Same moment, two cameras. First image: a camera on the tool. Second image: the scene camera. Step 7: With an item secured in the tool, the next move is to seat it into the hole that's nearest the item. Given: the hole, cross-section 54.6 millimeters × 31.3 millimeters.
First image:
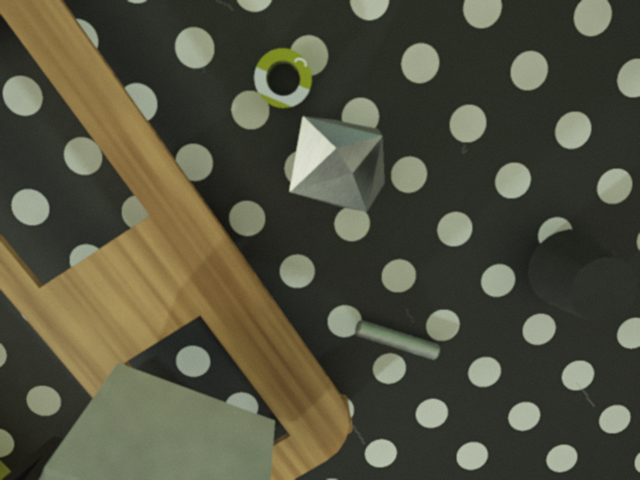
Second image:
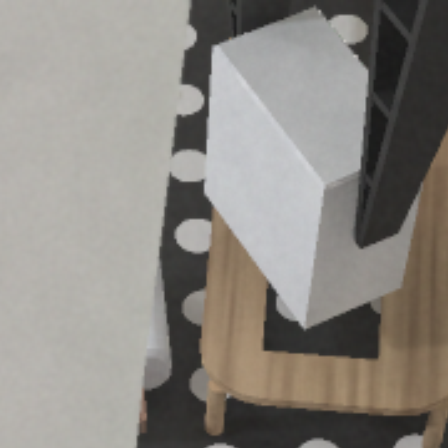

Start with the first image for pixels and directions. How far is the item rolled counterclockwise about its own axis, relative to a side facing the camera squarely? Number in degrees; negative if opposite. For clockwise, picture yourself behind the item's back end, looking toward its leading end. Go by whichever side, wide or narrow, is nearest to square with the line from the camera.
-3
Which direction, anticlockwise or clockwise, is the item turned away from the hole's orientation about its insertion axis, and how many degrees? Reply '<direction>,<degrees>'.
anticlockwise,34
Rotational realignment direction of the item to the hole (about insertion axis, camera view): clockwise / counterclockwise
clockwise
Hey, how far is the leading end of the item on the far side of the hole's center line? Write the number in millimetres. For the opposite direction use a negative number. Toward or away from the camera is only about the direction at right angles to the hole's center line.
5.5
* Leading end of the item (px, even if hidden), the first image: [182, 428]
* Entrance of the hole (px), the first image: [209, 400]
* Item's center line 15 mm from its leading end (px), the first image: [171, 458]
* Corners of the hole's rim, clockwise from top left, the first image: [123, 363], [200, 315], [290, 435], [217, 478]
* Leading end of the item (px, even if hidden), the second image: [300, 241]
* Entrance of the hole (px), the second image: [325, 275]
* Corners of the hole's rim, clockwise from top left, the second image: [274, 194], [386, 203], [379, 360], [262, 350]
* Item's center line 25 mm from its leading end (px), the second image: [309, 173]
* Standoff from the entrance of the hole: 11.4 mm
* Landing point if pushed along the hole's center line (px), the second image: [297, 270]
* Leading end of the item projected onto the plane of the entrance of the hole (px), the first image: [189, 409]
